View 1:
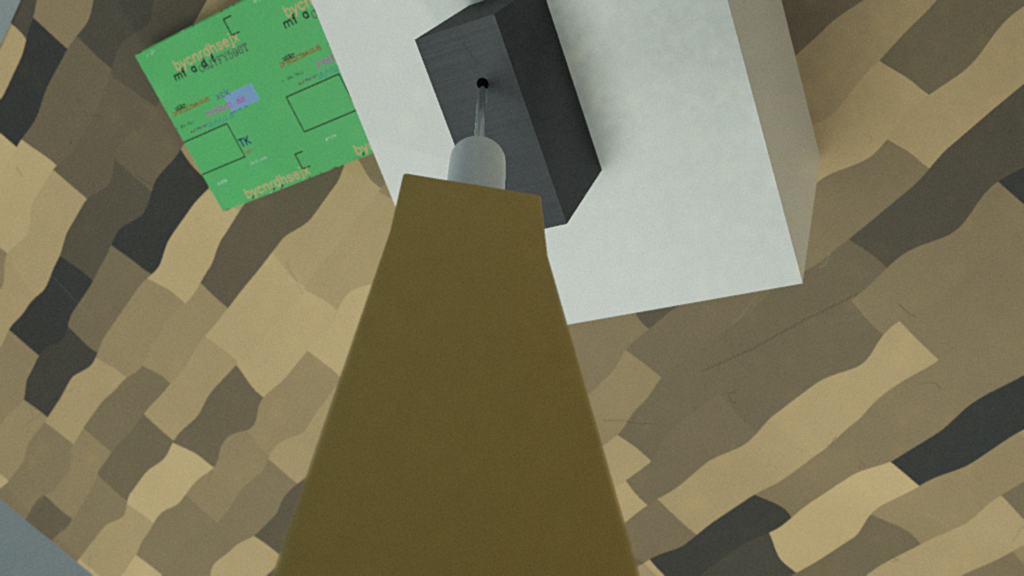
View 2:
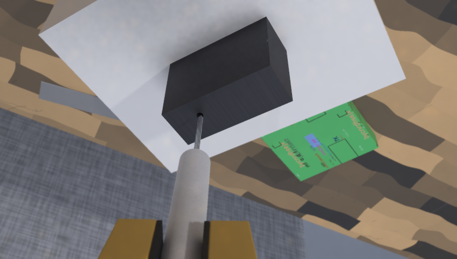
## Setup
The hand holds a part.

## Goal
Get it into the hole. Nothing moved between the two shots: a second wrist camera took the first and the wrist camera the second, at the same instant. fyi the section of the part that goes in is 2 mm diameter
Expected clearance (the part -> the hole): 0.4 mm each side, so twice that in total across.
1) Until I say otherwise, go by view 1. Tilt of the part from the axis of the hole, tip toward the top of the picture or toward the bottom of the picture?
Up
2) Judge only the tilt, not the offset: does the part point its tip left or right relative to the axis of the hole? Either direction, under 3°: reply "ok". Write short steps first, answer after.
Tip at (482, 86)
30 mm back along its center line: (478, 140)
If it were straight, that would be at (432, 129)
The difference has a component of 43.5 px right
At about 4.83 px/mm, that's 43.5 / 4.83 = 9.0 mm
Its rear end leans asin(9.0 / 30) = 17° that way, so its tip points left
So: Left
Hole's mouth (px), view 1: (482, 83)
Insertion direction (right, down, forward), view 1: [0.30, -0.44, 0.84]
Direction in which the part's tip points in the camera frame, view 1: [0.00, -0.52, 0.85]
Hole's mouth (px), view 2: (199, 115)
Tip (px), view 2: (201, 115)
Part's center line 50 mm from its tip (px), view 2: (192, 177)
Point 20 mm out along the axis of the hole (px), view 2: (197, 150)
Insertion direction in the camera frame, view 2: [0.01, -0.68, 0.74]
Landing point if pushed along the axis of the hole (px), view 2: (201, 115)
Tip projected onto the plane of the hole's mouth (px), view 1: (483, 86)
